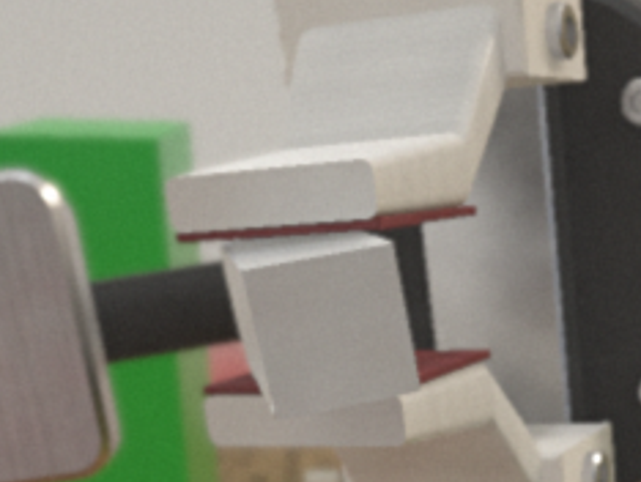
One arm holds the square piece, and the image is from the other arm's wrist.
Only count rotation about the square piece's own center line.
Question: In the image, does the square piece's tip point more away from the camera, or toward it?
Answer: toward

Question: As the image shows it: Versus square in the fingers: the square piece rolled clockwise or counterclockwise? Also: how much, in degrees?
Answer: counterclockwise, 4°

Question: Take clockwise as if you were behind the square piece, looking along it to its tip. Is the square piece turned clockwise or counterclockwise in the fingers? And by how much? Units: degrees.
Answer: clockwise, 4°
